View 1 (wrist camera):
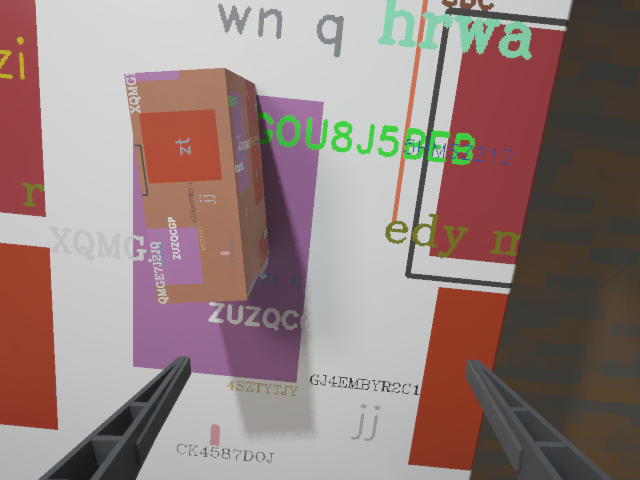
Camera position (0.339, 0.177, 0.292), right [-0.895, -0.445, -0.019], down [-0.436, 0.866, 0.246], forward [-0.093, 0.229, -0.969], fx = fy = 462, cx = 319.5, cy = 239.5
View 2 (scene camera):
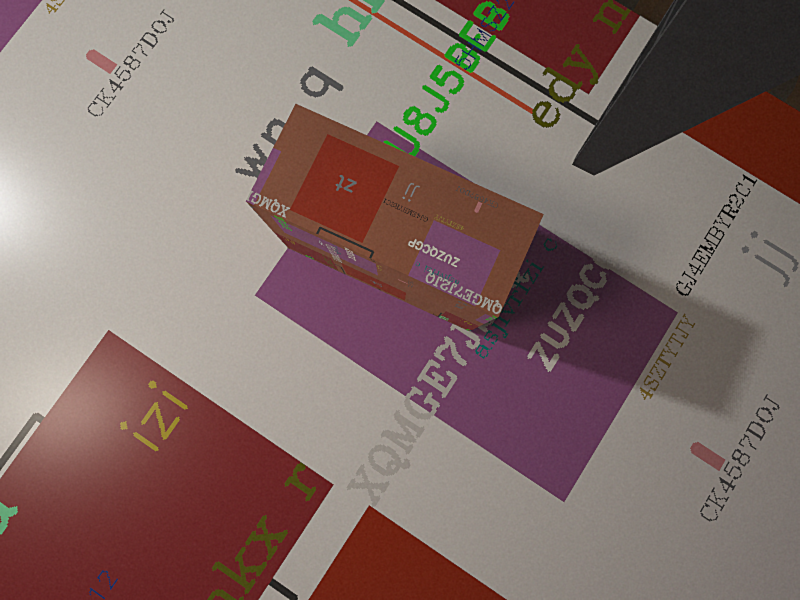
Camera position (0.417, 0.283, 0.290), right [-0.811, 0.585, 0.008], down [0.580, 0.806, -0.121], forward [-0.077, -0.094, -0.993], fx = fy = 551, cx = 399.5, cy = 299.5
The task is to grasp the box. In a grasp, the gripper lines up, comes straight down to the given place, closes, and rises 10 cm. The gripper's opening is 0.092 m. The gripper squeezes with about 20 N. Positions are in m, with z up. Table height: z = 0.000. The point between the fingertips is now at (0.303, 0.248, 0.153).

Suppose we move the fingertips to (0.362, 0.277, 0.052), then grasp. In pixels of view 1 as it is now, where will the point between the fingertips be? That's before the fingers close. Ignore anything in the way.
(209, 271)

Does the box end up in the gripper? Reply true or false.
true
